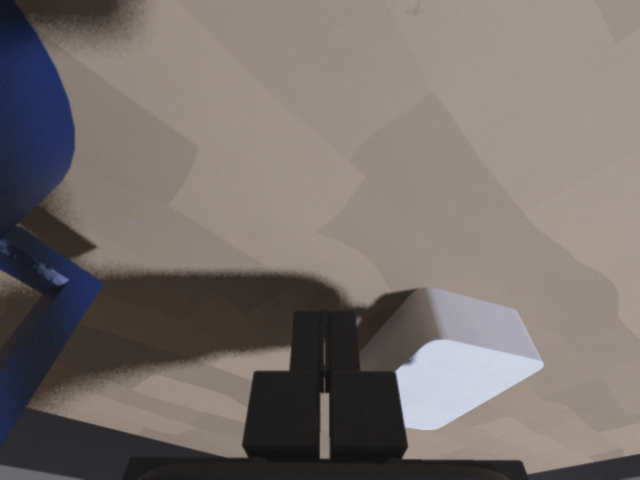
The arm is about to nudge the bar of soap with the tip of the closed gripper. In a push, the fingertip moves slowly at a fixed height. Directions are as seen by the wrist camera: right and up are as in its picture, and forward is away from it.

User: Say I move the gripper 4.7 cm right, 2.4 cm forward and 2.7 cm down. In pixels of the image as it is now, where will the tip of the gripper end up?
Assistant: [421, 366]

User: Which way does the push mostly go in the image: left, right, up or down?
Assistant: right

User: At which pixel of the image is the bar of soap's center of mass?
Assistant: [427, 368]

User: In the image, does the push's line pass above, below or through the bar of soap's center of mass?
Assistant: Through it

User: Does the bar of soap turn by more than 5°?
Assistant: No.
